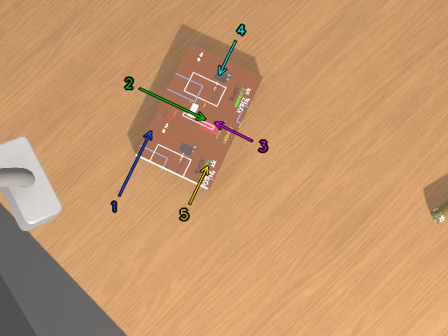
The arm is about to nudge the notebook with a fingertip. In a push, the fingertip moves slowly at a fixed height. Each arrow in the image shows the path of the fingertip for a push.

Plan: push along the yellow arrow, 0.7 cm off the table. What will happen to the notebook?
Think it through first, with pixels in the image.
The push goes from [189, 203] to [207, 166].
In the image, it goes mostly up.
The center of mass is at [199, 116].
The push's line passes right of the center of mass.
Pushing up, right of the center of mass, turns it counterclockwise.
Answer: It slides, and turns counterclockwise by about 10° (seen from above).
